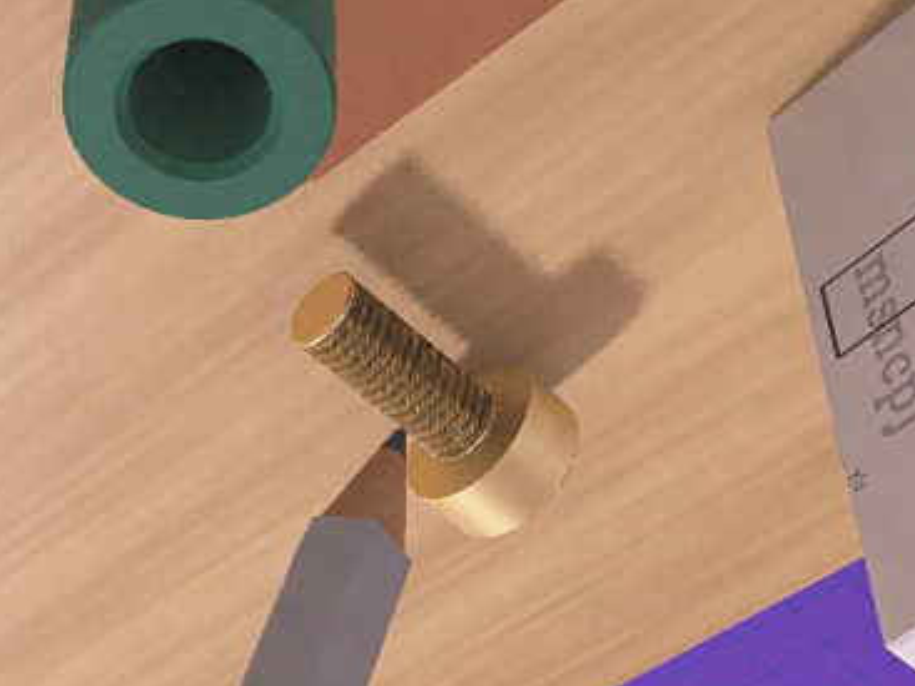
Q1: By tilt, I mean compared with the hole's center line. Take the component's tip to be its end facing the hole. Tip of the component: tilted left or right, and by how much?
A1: Right by 16°
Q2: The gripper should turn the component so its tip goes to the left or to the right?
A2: So the tip goes to the left.
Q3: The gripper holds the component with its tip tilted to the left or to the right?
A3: The tip is tilted to the right.
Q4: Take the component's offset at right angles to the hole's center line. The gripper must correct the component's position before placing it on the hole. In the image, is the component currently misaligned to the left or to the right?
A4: To the right
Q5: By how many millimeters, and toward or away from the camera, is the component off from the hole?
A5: 6.6 mm away from the camera.
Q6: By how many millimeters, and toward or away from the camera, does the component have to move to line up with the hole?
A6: 6.6 mm toward the camera.
